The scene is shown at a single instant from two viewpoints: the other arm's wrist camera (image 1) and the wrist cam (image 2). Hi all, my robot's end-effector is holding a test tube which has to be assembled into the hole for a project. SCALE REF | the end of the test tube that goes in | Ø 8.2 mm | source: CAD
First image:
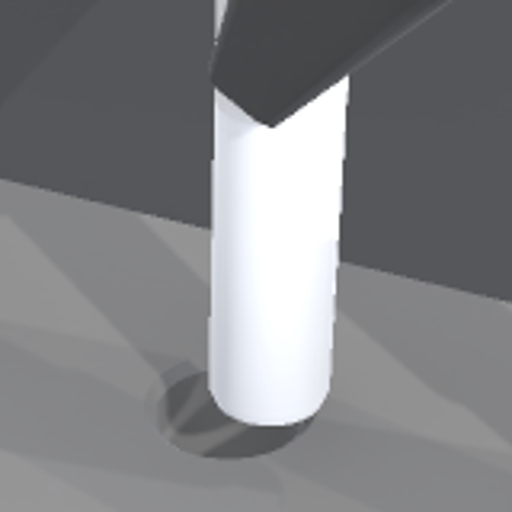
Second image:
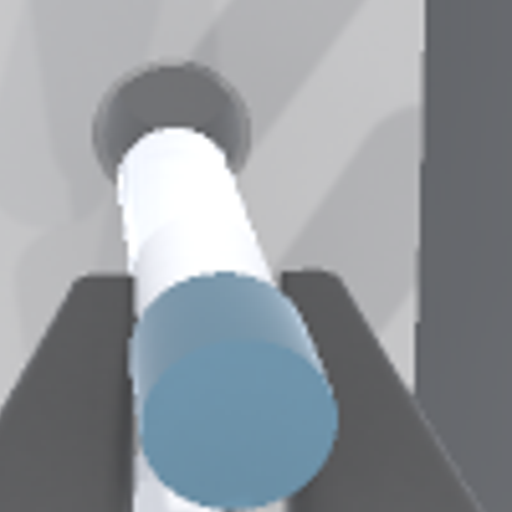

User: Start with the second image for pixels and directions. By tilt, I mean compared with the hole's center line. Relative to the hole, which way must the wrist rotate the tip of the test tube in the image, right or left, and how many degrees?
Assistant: Right, 5 degrees
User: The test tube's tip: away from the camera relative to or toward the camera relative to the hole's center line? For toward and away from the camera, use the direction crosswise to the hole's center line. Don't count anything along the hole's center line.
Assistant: Away
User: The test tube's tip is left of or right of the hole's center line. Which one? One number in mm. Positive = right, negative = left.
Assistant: 0.3
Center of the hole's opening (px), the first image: x=230, y=404
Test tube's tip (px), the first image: x=268, y=395
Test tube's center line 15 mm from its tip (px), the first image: x=276, y=196
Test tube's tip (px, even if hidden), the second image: x=173, y=176
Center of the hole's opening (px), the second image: x=172, y=135
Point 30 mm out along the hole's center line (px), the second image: x=163, y=272
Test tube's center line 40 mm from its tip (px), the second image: x=229, y=390
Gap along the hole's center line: 1.5 mm
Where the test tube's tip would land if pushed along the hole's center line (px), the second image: x=173, y=170
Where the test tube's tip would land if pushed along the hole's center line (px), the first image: x=268, y=413
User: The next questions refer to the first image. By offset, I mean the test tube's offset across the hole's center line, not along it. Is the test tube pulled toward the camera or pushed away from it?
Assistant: pulled
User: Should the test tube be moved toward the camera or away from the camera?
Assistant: away from the camera
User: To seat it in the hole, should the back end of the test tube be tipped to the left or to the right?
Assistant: left
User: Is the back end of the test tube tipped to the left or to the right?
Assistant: right
